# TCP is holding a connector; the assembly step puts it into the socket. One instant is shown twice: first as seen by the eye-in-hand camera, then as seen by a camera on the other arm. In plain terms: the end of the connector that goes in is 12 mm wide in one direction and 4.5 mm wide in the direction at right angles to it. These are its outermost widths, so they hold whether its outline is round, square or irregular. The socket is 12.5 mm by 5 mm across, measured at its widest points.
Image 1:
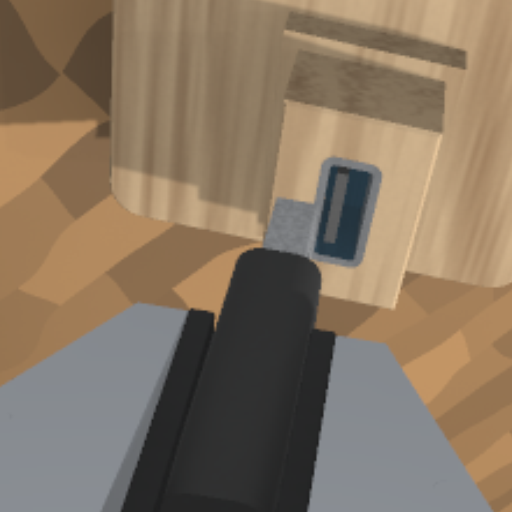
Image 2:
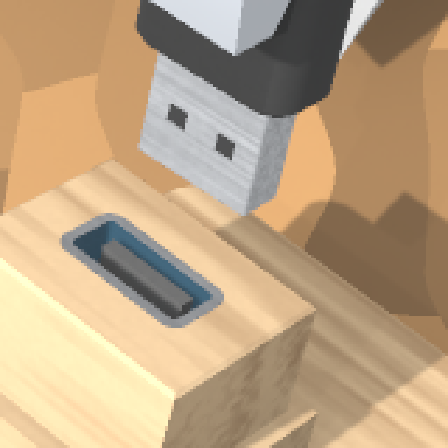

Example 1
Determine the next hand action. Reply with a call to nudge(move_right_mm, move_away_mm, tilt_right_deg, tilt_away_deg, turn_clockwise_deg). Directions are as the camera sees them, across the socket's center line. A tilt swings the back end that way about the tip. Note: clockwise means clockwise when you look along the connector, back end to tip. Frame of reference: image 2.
nudge(-3.3, -3.6, 1, -2, 3)
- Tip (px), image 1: [292, 244]
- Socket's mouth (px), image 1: [342, 214]
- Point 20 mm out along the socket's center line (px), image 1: [323, 320]
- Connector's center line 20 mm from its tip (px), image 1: [261, 368]
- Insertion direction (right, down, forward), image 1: [0.08, -0.68, 0.73]
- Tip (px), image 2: [206, 173]
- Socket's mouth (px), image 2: [142, 269]
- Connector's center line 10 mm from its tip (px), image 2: [228, 81]
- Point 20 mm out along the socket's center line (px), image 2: [186, 89]
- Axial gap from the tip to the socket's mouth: 8.9 mm
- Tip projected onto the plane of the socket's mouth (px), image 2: [187, 250]
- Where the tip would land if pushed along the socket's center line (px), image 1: [302, 201]
